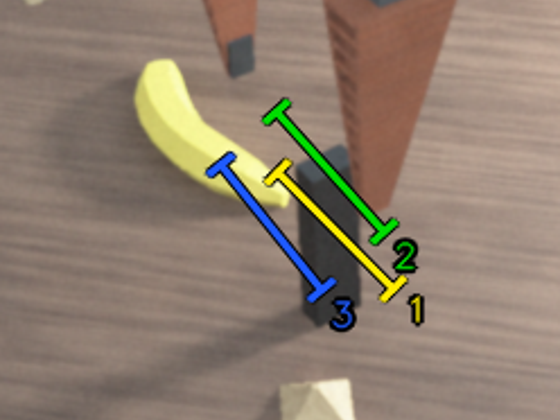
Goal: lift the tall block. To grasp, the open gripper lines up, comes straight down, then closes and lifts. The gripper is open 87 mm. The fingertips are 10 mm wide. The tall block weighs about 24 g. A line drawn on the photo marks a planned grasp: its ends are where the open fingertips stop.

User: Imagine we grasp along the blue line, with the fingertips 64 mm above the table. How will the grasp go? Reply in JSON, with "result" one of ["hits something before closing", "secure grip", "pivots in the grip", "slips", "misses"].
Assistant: {"result": "misses"}
